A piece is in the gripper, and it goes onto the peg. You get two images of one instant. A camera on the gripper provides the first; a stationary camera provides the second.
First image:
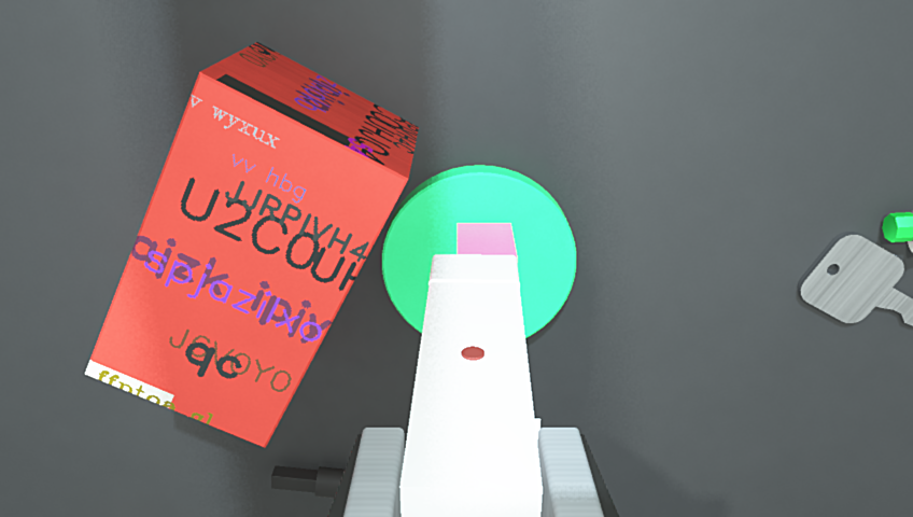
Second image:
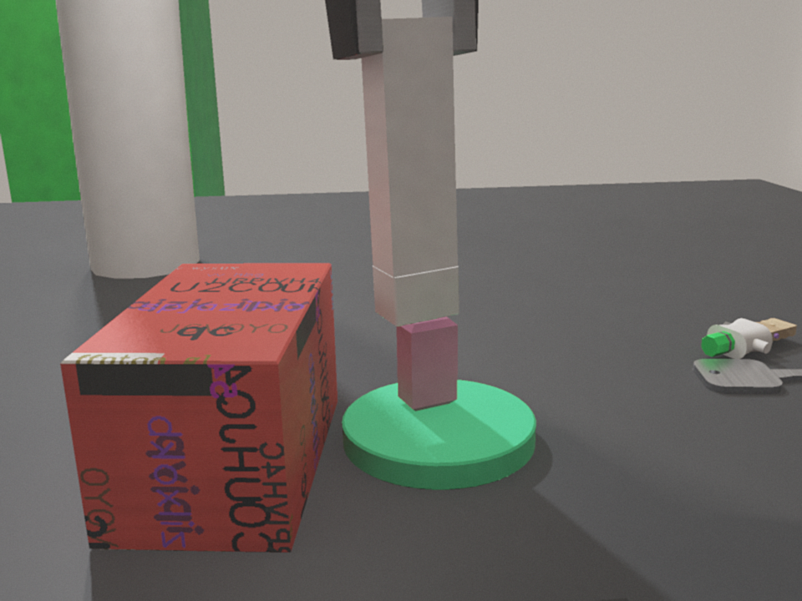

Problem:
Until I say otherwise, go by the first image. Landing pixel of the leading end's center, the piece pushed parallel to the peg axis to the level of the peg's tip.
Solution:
[474, 279]

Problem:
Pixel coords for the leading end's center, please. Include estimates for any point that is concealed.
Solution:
[474, 283]

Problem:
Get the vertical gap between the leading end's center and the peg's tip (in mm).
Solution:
2.3

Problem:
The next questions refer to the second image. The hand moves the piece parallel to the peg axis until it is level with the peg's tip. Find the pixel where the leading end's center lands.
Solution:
[417, 320]

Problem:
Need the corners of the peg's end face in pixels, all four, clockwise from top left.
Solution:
[404, 318], [438, 312], [449, 318], [414, 324]

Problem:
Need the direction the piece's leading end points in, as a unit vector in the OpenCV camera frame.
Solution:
[0.04, 0.95, 0.31]

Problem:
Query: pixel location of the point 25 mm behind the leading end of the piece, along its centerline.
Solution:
[413, 235]

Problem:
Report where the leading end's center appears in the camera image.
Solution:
[416, 312]

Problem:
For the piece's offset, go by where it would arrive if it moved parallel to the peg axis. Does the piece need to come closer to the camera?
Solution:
No.

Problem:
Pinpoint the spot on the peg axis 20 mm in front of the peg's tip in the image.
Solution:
[426, 256]

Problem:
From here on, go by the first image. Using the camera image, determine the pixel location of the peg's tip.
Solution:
[487, 279]

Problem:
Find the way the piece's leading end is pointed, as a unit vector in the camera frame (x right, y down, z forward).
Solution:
[0.03, -0.42, 0.91]

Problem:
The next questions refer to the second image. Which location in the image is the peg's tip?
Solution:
[426, 318]

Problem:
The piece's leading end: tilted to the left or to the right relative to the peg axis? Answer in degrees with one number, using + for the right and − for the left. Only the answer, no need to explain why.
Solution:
1.5

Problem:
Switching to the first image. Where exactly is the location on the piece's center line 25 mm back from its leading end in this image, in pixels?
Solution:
[473, 329]

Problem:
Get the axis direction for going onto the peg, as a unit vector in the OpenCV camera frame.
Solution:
[0.00, -0.42, 0.91]

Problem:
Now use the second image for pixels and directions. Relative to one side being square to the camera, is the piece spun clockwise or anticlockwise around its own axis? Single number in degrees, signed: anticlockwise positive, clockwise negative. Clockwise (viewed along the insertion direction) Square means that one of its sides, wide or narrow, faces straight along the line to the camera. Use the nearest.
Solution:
25.6

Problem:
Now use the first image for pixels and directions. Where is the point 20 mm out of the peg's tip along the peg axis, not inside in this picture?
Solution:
[490, 314]

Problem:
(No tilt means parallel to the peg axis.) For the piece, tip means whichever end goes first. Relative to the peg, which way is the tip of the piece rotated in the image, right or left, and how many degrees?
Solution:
Right, 1.6 degrees
